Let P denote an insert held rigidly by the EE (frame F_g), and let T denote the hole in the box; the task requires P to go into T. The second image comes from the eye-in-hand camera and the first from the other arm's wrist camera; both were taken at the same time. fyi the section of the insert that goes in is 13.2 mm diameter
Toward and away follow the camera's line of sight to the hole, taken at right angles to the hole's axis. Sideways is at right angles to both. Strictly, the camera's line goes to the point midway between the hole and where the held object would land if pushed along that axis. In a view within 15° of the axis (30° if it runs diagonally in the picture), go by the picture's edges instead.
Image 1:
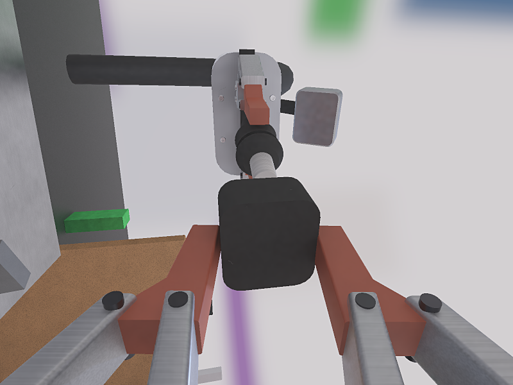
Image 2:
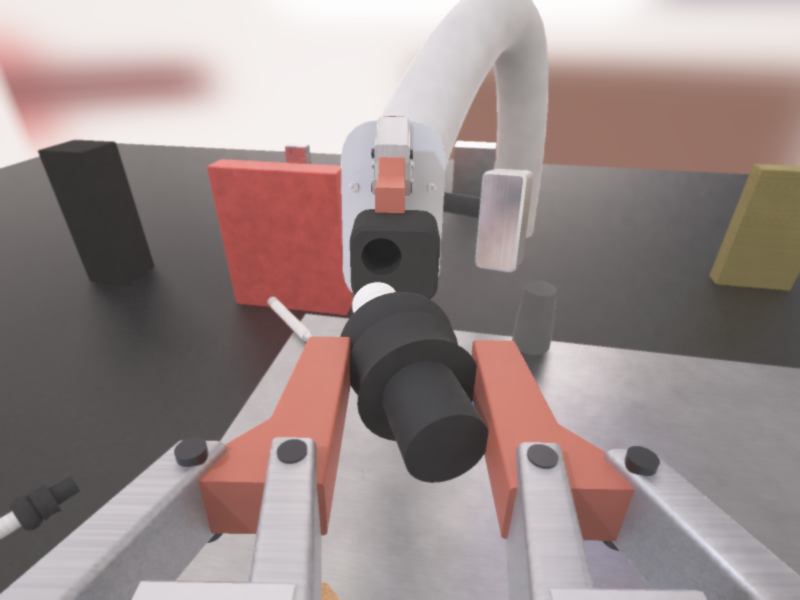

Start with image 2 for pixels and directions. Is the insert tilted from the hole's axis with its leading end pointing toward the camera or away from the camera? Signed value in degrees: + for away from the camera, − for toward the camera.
2
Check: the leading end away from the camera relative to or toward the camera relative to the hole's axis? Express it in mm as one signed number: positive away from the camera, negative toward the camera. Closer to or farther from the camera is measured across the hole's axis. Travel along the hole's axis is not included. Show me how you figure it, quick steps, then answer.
Image 2: leading end at (374, 302), hole at (381, 256)
Image 1: leading end at (265, 180), hole at (270, 227)
Let g be the gap along the axis, d the offset away from image 2's camera, and s the offset to the right in image 2
s ≈ -0.6 mm
In image 2 it looks 12.9 mm out along the axis: 0.4 g + 0.91 d = 12.9
In image 1 it looks 24.2 mm out along the axis: 0.56 g + 0.18 d + 0.81 s = 24.2
Solving: g = 46.0 mm, d = -6.1 mm
Answer: -6.1
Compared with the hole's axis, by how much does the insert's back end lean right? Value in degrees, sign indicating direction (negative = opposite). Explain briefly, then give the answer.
Leading end at (374, 302)
50 mm back along its center line: (435, 424)
If it were straight, that would be at (361, 432)
The difference has a component of 73.3 px right
At about 5.26 px/mm, that's 73.3 / 5.26 = 13.9 mm
Its back end leans asin(13.9 / 50) = 16° that way, so its leading end points left
Answer: 16
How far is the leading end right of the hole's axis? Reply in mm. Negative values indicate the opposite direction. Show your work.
Leading end at (374, 302), hole at (381, 256)
Gap along the axis ≈ 45.9 mm
Pushed straight in, it lands at (381, 241)
Its miss has a component of 1.7 px left
Scale that way ≈ 2.7 px/mm
Offset = 1.7 / 2.7 = 0.6 mm
Answer: -0.6
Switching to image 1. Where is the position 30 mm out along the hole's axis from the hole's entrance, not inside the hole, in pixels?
(258, 194)
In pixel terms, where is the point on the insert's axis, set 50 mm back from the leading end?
(253, 131)
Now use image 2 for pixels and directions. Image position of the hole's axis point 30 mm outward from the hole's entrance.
(377, 294)
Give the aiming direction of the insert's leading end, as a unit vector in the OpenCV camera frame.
[-0.28, -0.46, 0.84]
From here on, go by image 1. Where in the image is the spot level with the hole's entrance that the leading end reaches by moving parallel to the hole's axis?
(285, 226)
